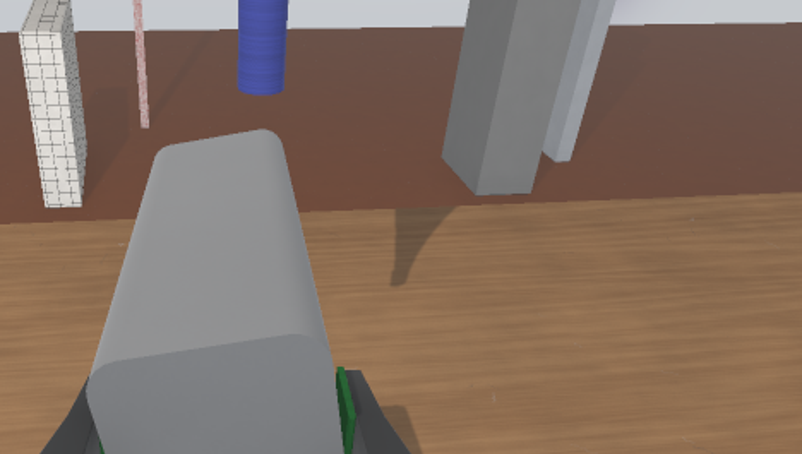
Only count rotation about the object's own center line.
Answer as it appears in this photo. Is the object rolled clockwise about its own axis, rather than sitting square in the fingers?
No
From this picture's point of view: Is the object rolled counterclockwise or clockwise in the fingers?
Counterclockwise
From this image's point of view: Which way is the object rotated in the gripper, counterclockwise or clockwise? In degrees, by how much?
10° counterclockwise
